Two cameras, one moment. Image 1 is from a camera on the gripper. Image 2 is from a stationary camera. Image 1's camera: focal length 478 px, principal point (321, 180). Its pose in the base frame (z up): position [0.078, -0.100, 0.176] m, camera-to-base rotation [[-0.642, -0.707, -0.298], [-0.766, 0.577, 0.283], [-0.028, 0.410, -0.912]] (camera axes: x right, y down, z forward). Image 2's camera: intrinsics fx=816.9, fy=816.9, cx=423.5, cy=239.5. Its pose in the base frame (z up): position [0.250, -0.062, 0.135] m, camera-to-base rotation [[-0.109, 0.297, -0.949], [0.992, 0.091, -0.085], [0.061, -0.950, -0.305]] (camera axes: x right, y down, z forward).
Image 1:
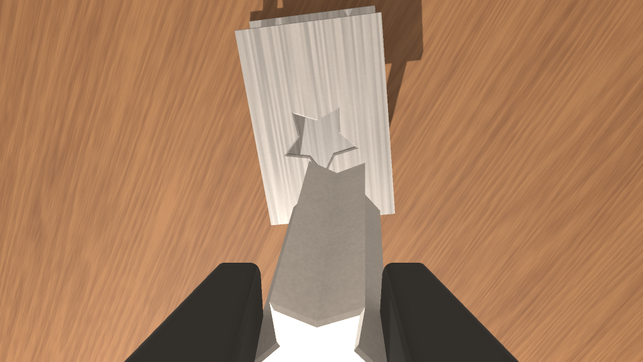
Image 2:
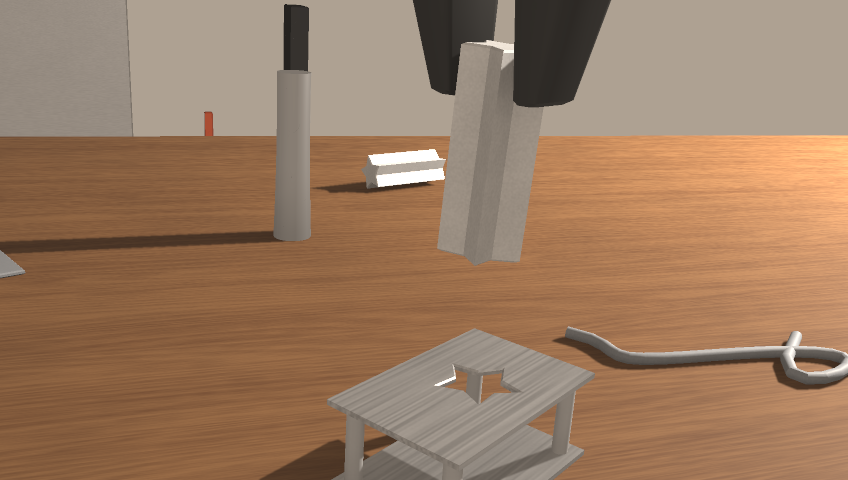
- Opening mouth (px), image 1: (319, 140)
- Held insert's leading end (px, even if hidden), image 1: (336, 195)
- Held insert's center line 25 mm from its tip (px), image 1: (330, 247)
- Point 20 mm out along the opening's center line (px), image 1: (317, 163)
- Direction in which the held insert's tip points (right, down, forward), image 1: [0.08, -0.42, 0.91]
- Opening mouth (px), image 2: (478, 381)
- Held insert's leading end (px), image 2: (479, 252)
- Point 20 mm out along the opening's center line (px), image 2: (484, 316)
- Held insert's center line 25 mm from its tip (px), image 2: (491, 164)
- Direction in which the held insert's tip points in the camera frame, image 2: [-0.10, 0.94, 0.34]
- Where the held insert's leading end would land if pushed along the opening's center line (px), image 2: (469, 372)
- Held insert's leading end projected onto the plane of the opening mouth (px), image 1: (336, 146)
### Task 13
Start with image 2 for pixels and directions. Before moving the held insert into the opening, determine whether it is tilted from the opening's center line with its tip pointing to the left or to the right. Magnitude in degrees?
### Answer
3° left
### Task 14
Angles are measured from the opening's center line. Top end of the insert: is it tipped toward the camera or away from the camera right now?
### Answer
toward
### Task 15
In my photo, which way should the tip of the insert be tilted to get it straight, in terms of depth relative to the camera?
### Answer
Toward the camera
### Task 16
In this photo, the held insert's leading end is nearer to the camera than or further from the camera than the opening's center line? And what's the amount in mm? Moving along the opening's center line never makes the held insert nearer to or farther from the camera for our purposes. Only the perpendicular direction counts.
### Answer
5.1 mm further
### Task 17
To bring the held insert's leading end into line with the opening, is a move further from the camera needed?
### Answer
No
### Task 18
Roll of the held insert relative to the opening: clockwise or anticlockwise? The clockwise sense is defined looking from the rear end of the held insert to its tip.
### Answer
Clockwise
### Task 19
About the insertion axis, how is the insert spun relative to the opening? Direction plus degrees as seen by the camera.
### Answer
CW 7°
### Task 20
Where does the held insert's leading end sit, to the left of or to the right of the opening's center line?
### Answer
Left
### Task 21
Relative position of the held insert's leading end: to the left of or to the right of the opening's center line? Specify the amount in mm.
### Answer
3.0 mm left
